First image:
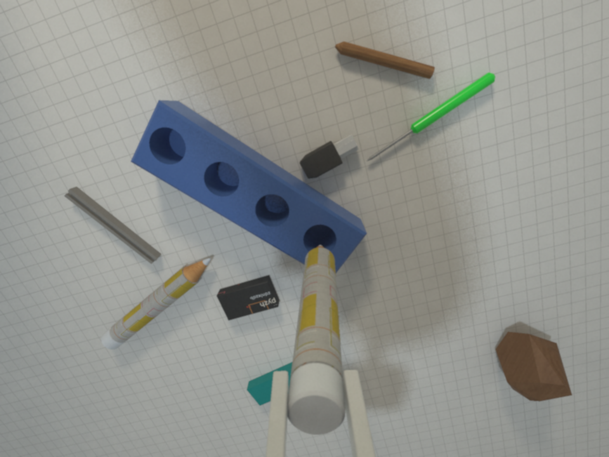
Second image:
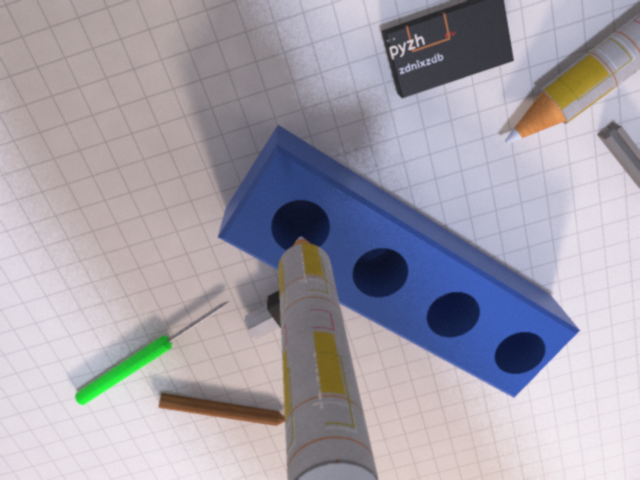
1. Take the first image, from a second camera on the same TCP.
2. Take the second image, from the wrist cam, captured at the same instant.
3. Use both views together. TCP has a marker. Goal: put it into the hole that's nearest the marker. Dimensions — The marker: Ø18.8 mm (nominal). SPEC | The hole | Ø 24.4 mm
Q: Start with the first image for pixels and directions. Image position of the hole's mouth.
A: (319, 240)

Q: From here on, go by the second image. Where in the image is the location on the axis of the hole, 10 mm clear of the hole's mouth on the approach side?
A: (301, 237)

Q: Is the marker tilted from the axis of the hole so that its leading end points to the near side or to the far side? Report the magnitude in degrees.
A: 0.4° to the near side

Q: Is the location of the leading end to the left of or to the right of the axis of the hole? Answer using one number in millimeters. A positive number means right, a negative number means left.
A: 0

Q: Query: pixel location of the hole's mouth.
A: (300, 227)

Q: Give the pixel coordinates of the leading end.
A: (300, 238)

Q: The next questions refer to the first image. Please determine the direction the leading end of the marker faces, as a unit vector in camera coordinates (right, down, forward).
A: [0.05, -0.34, 0.94]

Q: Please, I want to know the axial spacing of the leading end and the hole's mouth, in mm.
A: 11

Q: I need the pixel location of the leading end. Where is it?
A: (320, 246)

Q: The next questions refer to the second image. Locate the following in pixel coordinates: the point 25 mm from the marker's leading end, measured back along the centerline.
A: (304, 268)

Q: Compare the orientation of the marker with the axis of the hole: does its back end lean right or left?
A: right

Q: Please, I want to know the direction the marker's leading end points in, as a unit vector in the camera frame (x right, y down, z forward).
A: [-0.09, -0.43, 0.90]

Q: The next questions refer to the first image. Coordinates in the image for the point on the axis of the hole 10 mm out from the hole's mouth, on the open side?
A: (320, 245)

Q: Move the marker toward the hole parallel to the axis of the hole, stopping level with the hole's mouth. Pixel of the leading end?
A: (320, 240)

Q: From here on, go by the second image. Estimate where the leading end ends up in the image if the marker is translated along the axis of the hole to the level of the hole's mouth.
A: (300, 227)

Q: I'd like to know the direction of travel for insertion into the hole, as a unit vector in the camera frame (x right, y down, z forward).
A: [-0.05, -0.42, 0.90]
